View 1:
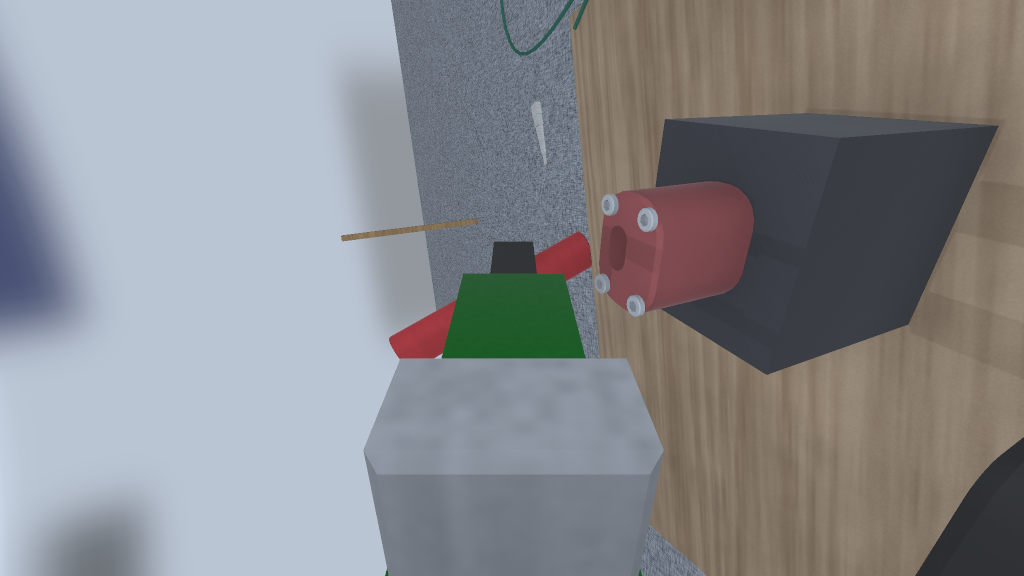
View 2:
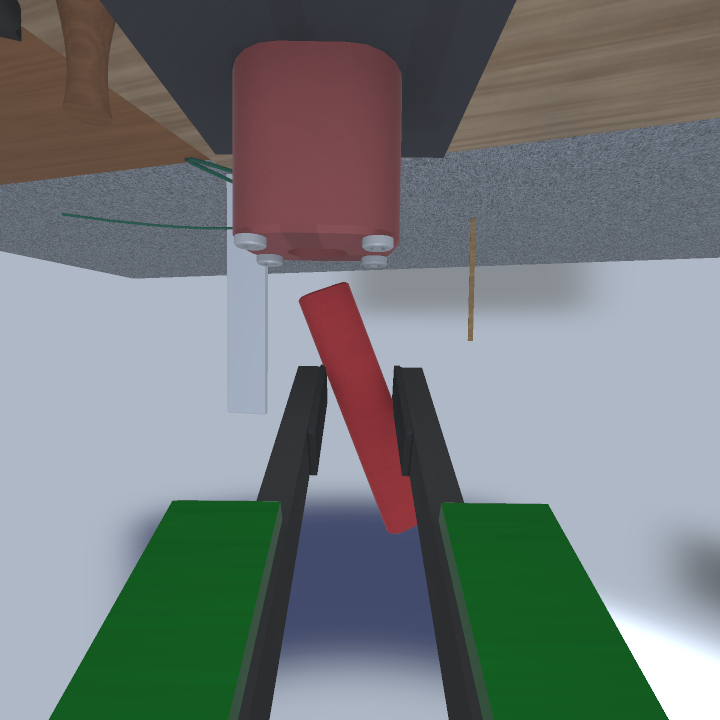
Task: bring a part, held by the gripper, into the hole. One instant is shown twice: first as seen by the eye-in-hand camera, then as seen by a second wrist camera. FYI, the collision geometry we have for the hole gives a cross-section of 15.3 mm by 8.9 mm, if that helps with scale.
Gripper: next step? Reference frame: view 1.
Tilt the part's rear end 19° up in the image and 10° toward the camera, pivoting on its tip. Twist it 14° counterclockwise, as seen from its rear end. Move the part 0.0016 m down in the image and 0.0056 m toward the camera. Then guide it straight in.

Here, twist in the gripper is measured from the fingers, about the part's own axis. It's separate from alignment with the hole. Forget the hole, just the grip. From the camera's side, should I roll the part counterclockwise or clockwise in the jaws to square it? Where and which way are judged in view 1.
counterclockwise
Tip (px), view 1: [584, 249]
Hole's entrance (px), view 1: [617, 248]
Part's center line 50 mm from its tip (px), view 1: [453, 324]
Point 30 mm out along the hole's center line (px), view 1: [535, 262]
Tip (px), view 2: [322, 290]
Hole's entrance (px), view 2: [317, 252]
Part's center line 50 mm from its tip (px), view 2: [387, 459]
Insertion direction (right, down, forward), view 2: [0.01, -1.00, -0.04]
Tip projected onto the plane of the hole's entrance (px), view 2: [323, 258]
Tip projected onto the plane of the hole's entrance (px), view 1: [606, 245]

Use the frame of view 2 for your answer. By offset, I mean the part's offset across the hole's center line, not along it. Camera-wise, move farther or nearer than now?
Nearer

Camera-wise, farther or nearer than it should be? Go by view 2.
Farther
